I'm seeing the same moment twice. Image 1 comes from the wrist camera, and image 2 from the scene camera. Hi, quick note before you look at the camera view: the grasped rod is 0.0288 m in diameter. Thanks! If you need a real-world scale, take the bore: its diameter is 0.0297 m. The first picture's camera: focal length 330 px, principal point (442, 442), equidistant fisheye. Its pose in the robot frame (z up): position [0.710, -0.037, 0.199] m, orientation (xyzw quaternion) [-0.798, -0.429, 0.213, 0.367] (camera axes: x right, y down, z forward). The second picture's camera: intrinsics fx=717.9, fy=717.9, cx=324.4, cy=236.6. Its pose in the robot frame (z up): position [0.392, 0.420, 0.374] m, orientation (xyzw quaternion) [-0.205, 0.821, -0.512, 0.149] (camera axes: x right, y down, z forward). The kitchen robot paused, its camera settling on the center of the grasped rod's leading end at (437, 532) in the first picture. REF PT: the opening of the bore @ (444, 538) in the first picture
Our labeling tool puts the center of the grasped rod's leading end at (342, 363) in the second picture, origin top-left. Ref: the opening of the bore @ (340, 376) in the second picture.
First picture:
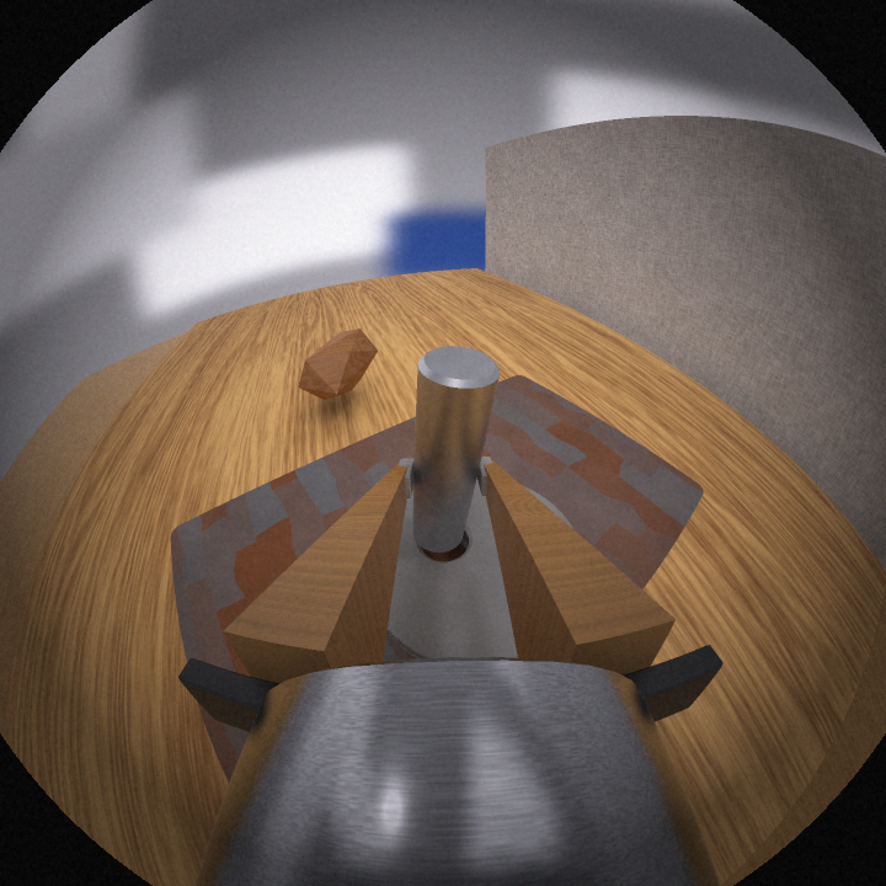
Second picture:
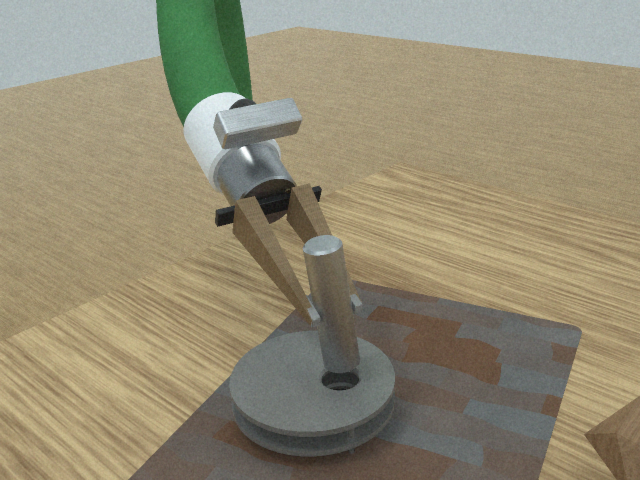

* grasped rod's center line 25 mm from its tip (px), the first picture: (441, 506)
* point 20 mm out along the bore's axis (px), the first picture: (443, 518)
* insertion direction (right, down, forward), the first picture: [0.02, 0.77, 0.64]
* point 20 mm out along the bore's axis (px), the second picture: (339, 355)
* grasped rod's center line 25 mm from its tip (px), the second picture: (337, 337)
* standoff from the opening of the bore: 10 mm
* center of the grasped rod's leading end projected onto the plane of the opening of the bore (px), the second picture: (342, 374)
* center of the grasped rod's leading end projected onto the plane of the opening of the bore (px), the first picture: (438, 541)
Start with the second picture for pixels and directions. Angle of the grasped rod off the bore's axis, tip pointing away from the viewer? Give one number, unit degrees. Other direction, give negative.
1
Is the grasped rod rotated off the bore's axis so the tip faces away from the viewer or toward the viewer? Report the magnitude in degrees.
1 degree away
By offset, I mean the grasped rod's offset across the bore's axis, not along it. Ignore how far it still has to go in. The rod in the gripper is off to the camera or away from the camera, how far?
Away from the camera, 4 mm.
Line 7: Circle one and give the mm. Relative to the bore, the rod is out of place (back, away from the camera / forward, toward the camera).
Back, away from the camera, 4 mm
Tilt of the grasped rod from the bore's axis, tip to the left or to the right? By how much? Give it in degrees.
6 degrees right
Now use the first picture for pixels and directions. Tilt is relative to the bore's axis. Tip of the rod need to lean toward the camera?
Yes
